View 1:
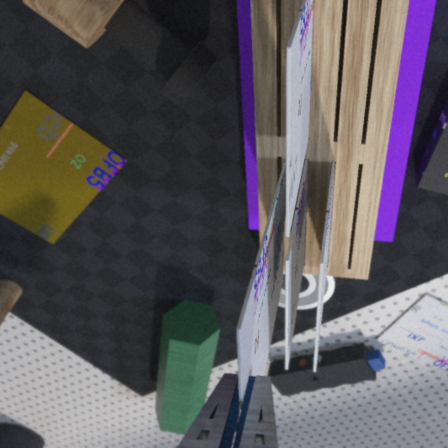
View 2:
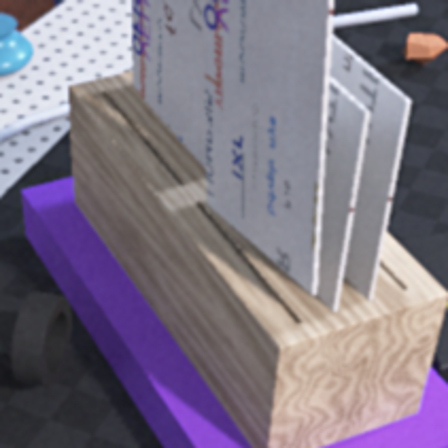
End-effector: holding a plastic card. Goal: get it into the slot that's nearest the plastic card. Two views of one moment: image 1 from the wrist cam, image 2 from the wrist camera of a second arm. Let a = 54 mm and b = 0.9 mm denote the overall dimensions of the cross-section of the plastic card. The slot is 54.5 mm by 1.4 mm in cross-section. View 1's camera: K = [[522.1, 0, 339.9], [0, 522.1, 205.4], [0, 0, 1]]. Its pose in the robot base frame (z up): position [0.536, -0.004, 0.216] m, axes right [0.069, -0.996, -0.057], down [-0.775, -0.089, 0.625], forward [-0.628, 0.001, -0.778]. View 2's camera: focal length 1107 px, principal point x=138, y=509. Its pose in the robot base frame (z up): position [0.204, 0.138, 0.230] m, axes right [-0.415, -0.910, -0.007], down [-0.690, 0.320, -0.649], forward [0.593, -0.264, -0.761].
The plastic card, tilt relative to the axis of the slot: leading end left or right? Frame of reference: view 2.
Right
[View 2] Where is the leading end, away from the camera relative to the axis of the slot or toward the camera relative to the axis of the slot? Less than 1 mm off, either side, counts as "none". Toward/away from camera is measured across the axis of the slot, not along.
none
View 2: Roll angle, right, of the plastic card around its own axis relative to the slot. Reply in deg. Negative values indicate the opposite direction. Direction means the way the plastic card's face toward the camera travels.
0.0
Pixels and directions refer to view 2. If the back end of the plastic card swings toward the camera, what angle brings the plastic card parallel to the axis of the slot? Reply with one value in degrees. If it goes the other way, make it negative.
7.9
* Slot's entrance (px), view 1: x=279, y=214
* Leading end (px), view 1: x=283, y=225
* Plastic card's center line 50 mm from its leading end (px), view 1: x=263, y=311
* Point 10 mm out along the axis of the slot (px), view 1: x=275, y=231
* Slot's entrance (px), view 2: x=245, y=258
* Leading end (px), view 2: x=257, y=246
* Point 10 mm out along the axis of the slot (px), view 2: x=248, y=225
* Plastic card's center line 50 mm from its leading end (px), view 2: x=261, y=38
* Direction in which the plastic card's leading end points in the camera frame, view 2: [0.05, 0.75, 0.66]
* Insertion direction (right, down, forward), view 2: [0.01, 0.65, 0.76]
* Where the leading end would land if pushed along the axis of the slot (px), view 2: x=256, y=260
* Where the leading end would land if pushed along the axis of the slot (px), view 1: x=285, y=218
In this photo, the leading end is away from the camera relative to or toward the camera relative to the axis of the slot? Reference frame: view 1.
Away
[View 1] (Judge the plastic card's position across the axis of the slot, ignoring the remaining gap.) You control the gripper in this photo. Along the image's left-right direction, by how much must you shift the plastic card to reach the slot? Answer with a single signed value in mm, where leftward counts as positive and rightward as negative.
+2.4 mm
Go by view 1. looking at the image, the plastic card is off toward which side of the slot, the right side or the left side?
the right side
